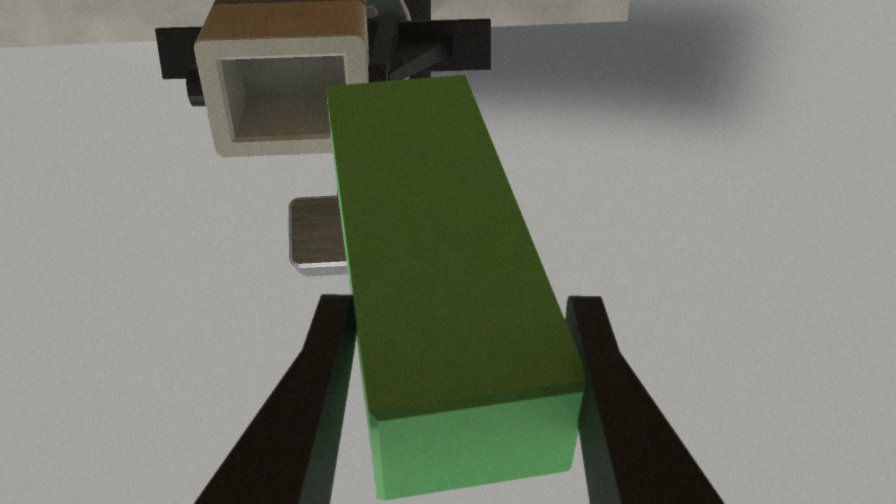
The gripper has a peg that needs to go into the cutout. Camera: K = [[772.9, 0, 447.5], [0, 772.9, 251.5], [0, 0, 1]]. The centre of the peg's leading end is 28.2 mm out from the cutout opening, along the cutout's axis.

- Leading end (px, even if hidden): (397, 120)
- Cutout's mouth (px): (287, 99)
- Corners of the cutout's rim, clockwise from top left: (219, 61), (343, 57), (350, 134), (234, 139)
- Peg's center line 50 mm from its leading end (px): (435, 271)
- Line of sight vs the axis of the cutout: 26.3°
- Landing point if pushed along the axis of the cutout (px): (393, 69)
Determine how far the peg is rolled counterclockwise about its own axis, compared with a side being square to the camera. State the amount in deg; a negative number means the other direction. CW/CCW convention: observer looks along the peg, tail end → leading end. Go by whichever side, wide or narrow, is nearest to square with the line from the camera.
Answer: -10.2
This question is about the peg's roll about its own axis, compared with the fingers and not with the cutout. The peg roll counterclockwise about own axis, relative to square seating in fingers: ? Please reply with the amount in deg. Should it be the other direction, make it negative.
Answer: -1.0
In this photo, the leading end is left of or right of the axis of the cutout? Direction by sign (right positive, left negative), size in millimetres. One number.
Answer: 26.2
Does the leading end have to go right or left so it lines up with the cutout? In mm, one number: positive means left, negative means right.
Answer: 26.2
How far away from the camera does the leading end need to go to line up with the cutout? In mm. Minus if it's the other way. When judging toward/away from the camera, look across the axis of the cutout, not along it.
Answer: 11.1
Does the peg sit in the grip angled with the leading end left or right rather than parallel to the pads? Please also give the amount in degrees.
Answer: Left, 11.4°
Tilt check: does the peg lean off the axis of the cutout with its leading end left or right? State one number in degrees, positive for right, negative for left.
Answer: -6.4
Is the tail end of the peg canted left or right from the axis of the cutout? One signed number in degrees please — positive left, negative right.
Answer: -6.4
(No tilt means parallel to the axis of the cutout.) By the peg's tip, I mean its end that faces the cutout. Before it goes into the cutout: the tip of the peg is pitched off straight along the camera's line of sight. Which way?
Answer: Toward the lens
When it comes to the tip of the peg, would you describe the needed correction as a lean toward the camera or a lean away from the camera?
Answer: Away
